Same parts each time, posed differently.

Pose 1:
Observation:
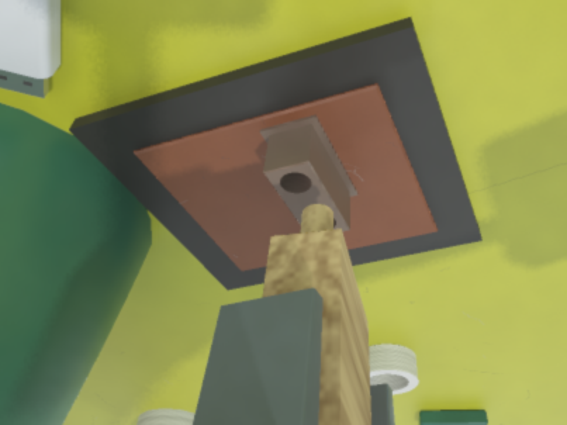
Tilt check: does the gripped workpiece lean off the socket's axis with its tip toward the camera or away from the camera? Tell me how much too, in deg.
3° away

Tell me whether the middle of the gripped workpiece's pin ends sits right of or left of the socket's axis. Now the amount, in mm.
5 mm right

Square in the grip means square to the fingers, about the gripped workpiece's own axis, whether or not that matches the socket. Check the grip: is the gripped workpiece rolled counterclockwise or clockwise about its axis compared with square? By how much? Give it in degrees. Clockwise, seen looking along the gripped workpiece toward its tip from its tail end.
10° clockwise
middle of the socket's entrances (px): (309, 203)

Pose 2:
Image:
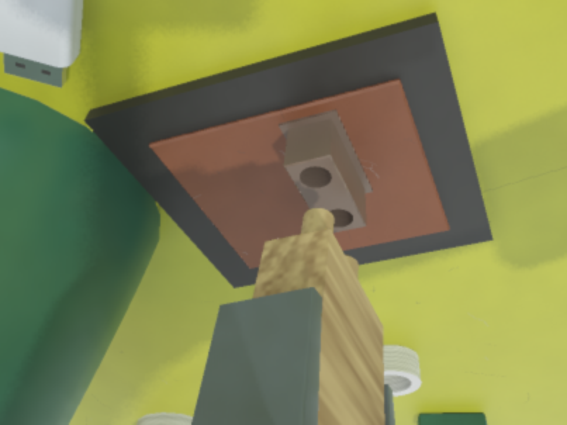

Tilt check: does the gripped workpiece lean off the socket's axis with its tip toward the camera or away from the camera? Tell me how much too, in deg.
5° away

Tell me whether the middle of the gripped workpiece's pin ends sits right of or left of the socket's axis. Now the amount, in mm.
1 mm right

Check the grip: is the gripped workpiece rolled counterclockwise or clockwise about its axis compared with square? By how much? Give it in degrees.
0°
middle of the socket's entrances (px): (327, 198)

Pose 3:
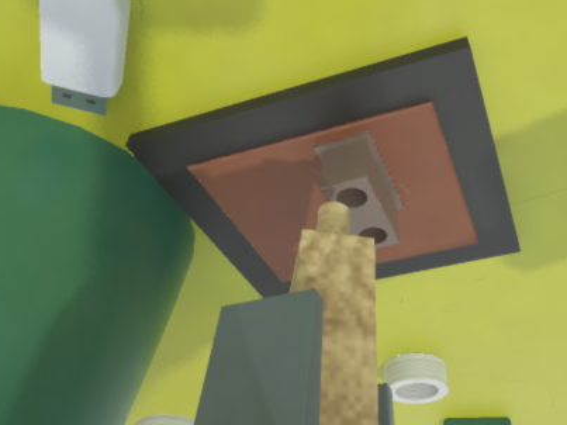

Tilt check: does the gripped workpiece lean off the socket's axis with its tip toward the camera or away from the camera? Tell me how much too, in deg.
1° away

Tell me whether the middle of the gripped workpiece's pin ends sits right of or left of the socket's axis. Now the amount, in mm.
9 mm left

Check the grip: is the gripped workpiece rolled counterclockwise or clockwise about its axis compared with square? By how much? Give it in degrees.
30° clockwise
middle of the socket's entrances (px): (362, 217)

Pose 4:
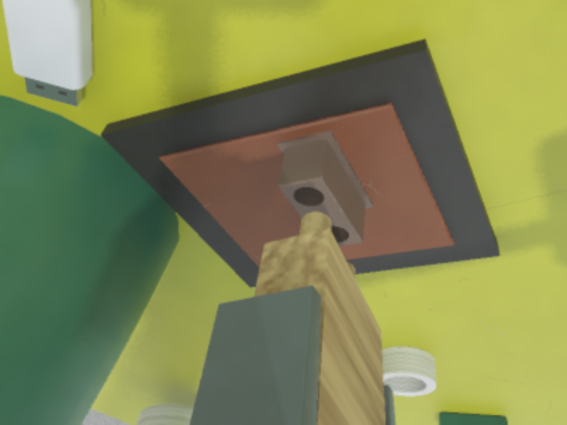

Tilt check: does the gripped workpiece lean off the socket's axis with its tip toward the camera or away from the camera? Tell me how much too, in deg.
11° away

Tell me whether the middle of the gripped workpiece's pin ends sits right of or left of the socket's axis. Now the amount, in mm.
3 mm right

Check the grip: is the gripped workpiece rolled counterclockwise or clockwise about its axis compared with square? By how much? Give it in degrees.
1° clockwise
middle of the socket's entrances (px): (322, 216)

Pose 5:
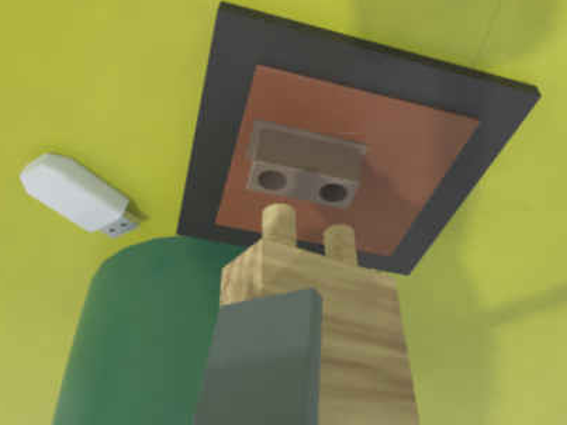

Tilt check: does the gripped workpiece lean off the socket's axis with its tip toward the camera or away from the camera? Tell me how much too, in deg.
6° toward

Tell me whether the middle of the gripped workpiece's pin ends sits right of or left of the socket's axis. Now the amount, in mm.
2 mm right

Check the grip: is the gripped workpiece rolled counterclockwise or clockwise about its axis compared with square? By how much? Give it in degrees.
30° counterclockwise
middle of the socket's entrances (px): (303, 186)

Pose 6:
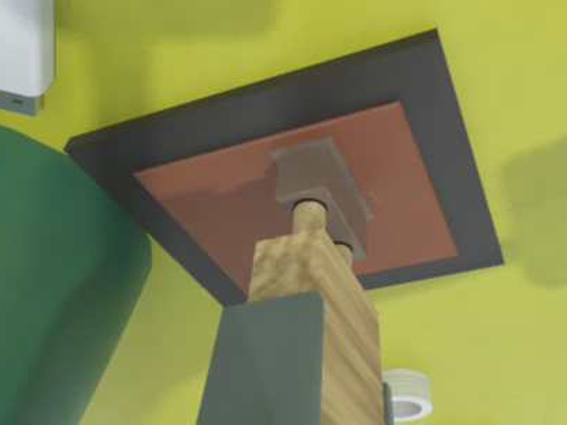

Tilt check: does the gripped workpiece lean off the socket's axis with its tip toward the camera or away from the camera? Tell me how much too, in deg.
0°

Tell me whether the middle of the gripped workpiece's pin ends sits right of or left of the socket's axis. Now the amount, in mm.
0 mm

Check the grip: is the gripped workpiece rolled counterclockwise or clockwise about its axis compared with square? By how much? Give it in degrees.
0°
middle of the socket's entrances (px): (324, 230)

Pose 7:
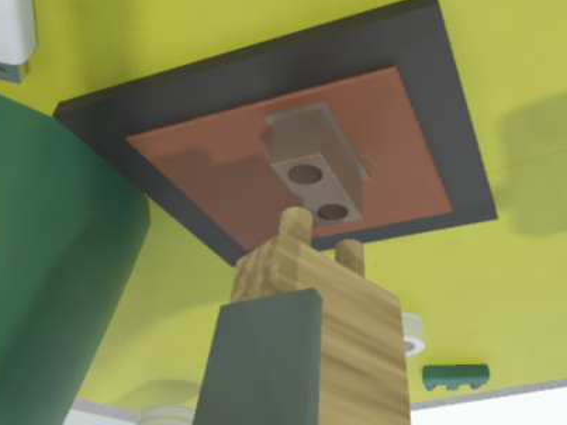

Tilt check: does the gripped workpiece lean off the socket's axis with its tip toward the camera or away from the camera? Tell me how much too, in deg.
7° away

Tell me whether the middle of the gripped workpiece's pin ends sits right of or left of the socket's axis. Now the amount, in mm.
1 mm right

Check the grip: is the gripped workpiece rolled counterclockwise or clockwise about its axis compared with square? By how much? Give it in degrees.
24° counterclockwise
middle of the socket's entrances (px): (319, 194)

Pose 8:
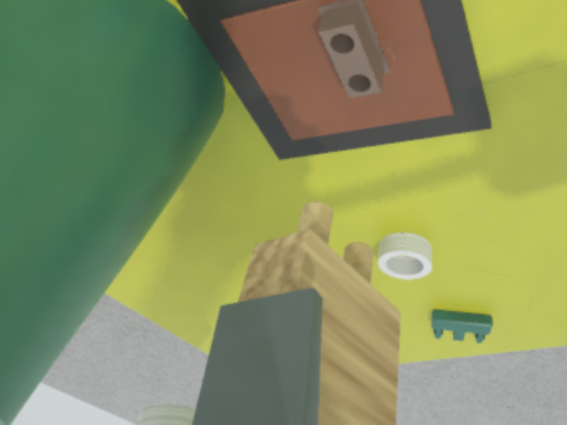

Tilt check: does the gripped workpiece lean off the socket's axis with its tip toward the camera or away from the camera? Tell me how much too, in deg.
0°

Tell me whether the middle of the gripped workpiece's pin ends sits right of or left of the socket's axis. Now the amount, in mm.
5 mm right

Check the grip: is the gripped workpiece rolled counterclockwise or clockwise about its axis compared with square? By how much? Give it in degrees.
14° counterclockwise
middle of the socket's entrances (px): (351, 64)
